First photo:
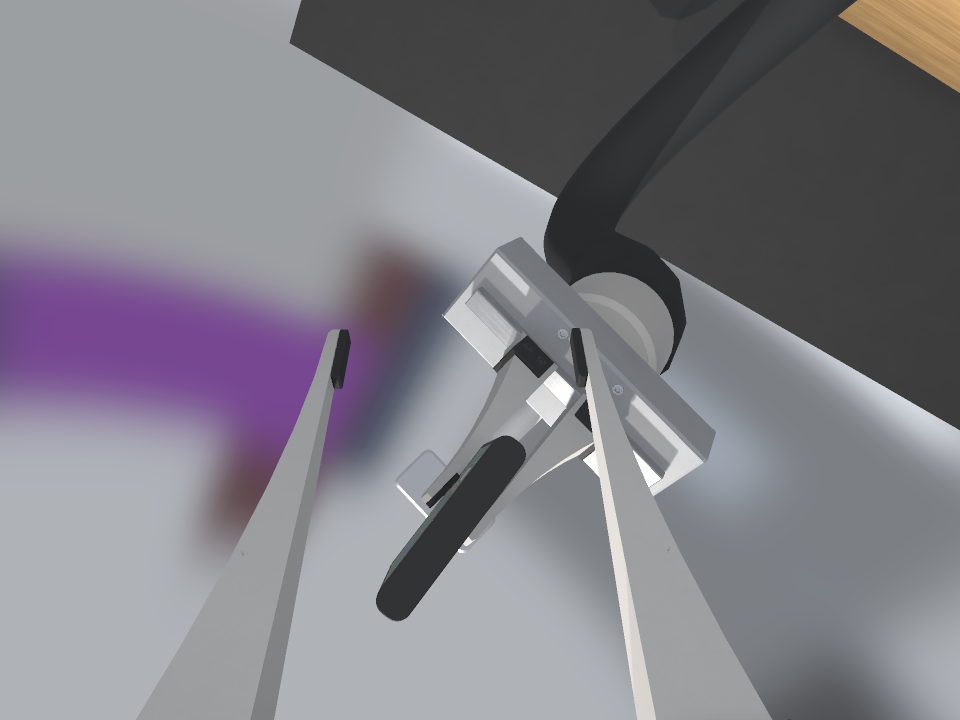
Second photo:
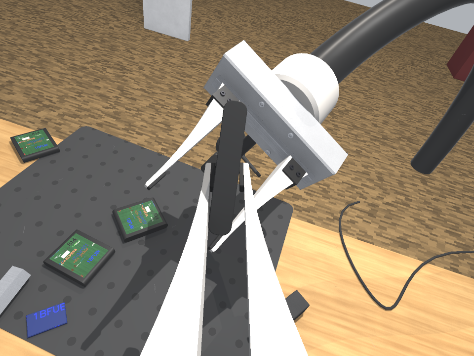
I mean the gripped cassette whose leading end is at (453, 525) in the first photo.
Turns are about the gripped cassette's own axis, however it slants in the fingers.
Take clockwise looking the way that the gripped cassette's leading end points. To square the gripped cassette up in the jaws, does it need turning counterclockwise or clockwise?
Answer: Counterclockwise

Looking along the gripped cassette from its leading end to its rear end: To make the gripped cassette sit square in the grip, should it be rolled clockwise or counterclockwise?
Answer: Clockwise

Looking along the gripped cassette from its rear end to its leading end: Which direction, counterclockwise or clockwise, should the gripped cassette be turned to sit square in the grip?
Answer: Counterclockwise
